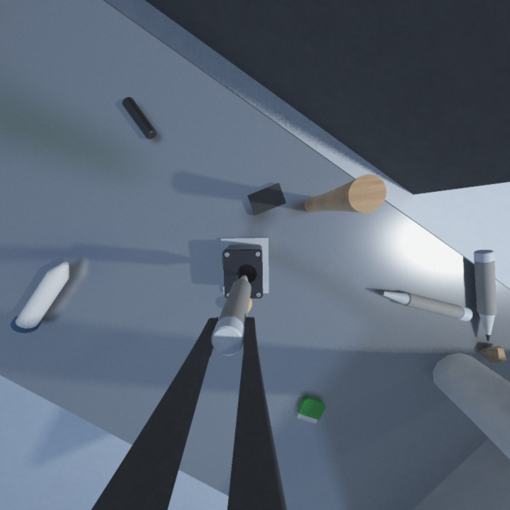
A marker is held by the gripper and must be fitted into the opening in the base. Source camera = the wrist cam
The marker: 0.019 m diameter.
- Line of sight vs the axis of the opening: 16 deg
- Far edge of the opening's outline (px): (244, 283)
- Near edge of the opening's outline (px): (248, 265)
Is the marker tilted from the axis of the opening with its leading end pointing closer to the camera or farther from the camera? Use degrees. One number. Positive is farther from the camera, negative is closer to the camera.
-1
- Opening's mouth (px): (246, 274)
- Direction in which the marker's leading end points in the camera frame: [0.04, -0.20, 0.98]
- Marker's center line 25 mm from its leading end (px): (243, 281)
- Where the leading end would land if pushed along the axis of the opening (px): (245, 274)
